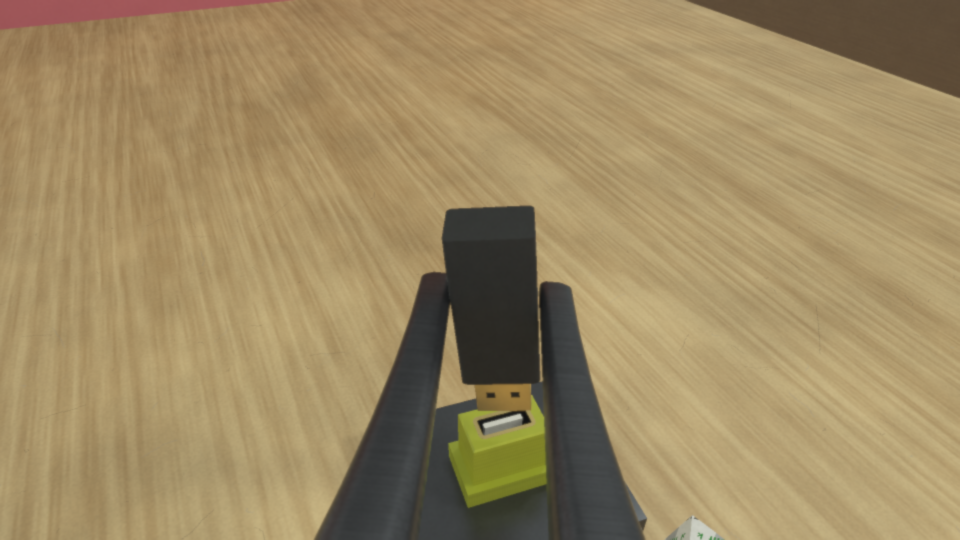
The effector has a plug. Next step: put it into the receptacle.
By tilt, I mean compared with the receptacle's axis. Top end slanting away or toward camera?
toward
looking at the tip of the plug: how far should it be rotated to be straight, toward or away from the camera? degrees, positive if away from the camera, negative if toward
-2°
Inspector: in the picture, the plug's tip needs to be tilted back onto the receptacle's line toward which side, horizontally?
Left
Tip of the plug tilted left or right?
Right
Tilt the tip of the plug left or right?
Left
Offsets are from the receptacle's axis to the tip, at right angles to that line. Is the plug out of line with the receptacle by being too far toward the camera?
Yes
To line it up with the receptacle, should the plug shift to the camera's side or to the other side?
the other side
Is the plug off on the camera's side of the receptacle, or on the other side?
the camera's side
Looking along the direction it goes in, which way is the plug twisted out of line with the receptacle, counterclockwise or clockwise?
It's twisted 22° clockwise out of line.
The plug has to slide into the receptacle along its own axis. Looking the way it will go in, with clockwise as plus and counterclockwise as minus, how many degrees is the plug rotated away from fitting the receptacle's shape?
+22°
